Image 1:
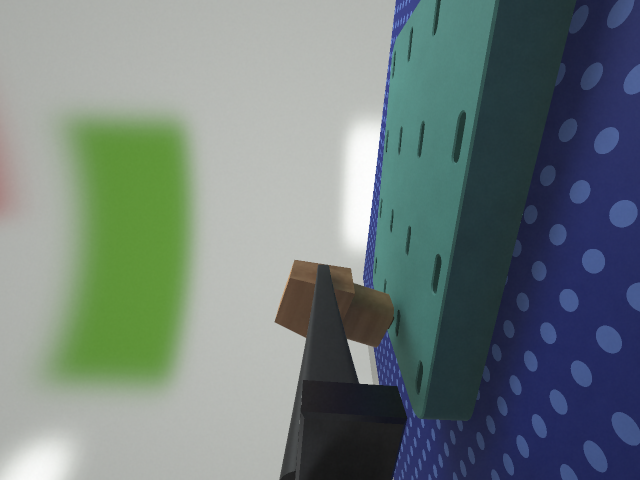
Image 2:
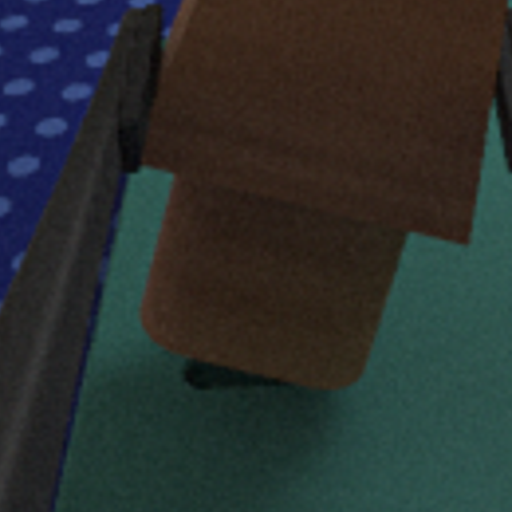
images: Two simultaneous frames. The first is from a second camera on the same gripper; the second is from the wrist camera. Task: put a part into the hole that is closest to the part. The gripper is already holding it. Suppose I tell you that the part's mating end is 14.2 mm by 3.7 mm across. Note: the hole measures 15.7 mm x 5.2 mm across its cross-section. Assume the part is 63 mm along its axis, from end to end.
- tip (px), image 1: (391, 322)
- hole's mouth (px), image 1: (397, 323)
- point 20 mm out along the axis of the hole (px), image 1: (362, 322)
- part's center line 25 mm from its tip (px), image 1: (349, 310)
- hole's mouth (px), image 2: (248, 368)
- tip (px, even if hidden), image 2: (246, 342)
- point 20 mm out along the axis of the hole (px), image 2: (235, 227)
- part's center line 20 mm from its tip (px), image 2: (286, 205)
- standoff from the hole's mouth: 4 mm
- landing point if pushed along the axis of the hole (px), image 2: (249, 367)
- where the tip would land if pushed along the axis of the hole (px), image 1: (397, 323)

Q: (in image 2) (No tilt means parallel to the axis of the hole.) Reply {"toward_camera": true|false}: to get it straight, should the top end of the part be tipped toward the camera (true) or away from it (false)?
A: {"toward_camera": false}

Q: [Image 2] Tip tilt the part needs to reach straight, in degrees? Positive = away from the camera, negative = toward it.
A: -3°

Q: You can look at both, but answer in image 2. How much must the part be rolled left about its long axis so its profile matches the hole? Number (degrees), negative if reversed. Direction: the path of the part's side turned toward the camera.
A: -3

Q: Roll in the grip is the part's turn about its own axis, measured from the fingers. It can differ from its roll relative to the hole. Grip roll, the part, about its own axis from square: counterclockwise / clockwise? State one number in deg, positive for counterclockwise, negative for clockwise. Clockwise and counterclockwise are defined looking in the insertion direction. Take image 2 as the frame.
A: -3

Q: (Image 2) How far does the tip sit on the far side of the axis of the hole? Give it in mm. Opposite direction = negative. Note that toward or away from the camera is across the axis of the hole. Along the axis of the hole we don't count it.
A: 0

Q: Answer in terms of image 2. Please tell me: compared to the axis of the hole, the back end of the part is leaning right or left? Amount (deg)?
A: 18 degrees right

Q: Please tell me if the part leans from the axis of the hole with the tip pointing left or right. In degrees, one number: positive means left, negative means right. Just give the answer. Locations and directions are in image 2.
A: 18

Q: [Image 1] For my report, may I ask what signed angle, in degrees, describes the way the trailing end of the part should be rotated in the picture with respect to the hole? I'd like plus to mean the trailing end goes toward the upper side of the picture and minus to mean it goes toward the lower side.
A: -14°

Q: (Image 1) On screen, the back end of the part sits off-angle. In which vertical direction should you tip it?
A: Down
